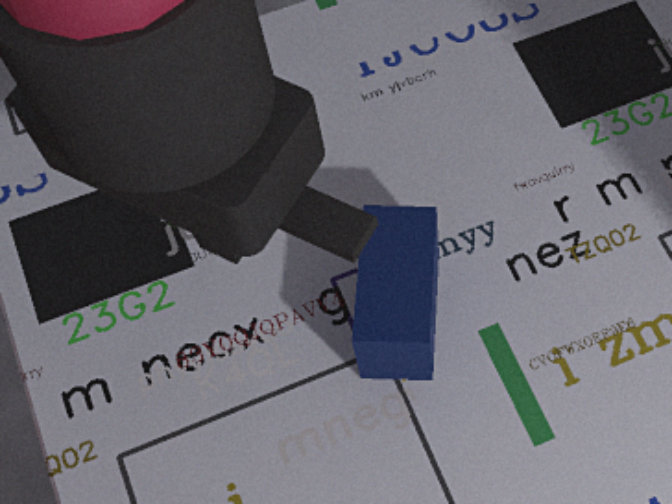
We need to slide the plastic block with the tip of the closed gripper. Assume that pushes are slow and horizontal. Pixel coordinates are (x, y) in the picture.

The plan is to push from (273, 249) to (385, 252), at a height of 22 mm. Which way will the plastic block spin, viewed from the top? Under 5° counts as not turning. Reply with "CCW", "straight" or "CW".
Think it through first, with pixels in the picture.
In the picture, it goes mostly right.
The center of mass is at (398, 293).
The push's line passes above the center of mass.
Pushing right, above the center of mass, turns it clockwise.
Answer: CW
